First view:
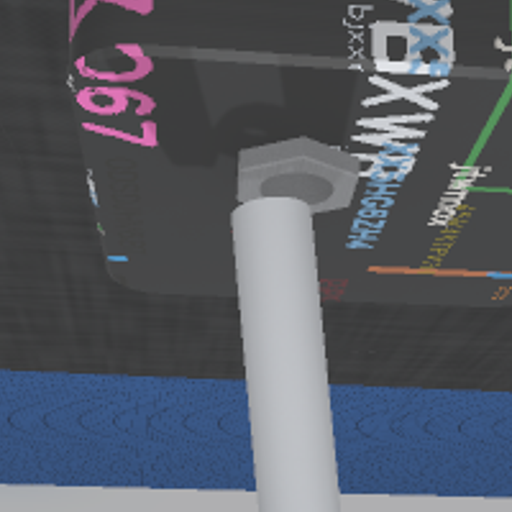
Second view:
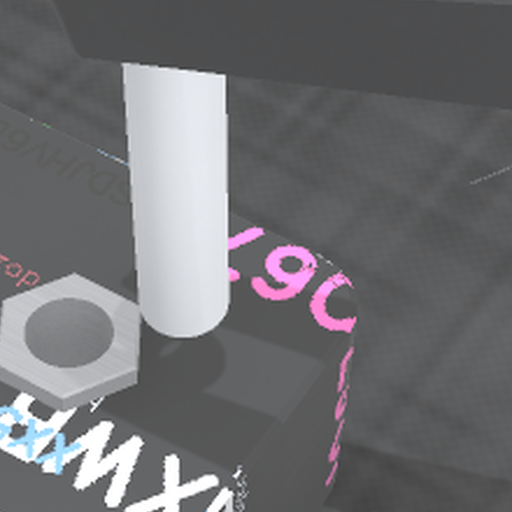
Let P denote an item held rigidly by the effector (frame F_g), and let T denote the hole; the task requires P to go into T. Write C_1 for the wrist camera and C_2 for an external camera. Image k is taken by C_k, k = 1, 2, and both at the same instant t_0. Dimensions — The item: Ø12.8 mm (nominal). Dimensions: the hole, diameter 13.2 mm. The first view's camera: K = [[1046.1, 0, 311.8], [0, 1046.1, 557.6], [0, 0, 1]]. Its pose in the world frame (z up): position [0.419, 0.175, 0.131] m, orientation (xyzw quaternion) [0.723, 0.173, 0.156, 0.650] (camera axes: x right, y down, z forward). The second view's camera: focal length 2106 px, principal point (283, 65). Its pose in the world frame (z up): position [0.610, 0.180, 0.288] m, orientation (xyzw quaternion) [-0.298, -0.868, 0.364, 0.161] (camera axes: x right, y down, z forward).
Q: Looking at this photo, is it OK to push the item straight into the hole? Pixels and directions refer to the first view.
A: Not yet. Tilt the item's back end 6 deg left, pivoting on its tip. Move the item 4.3 mm right and 16.4 mm away from the camera. Then push it straight in.

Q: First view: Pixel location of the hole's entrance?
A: (296, 190)

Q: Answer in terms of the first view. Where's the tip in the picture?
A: (271, 214)

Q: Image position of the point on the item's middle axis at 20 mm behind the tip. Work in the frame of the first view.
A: (282, 335)

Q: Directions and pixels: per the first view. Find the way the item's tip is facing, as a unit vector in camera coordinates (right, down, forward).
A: [-0.10, -0.99, 0.09]

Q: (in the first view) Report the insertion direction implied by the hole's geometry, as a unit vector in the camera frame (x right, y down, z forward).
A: [0.00, -0.99, 0.11]

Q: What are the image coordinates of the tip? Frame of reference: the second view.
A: (184, 300)

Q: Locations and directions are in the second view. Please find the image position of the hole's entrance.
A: (69, 332)

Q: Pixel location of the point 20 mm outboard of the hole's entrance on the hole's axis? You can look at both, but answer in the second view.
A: (67, 240)

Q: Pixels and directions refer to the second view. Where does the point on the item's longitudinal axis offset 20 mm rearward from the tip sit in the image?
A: (180, 213)

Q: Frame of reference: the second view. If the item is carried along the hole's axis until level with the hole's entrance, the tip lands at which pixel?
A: (181, 353)

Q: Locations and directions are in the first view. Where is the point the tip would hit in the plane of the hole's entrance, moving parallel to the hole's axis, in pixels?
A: (271, 143)
